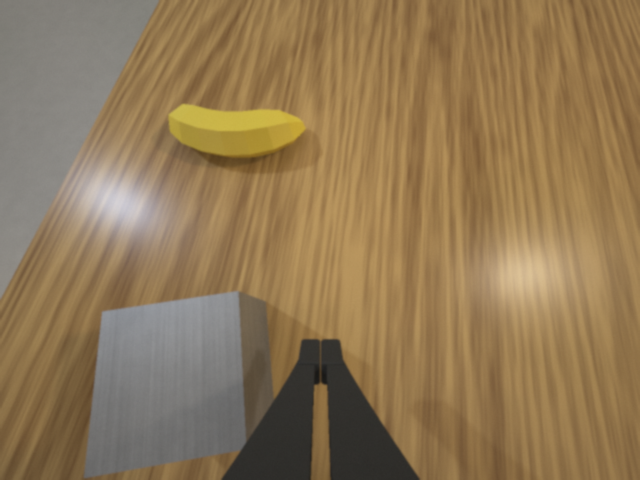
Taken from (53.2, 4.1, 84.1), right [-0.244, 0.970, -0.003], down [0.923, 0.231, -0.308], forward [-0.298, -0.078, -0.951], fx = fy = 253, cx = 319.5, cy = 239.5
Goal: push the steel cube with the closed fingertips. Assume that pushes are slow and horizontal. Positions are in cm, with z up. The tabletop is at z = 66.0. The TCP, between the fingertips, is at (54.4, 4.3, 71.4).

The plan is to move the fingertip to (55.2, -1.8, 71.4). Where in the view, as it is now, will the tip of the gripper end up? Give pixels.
(190, 333)

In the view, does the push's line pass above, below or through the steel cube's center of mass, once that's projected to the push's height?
Above it

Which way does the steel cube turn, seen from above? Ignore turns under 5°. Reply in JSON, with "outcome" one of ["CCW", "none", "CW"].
{"outcome": "CCW"}

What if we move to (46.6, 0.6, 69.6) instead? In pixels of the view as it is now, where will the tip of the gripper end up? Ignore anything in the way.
(293, 201)

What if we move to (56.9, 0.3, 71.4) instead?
(218, 385)

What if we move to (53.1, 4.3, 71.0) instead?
(326, 320)
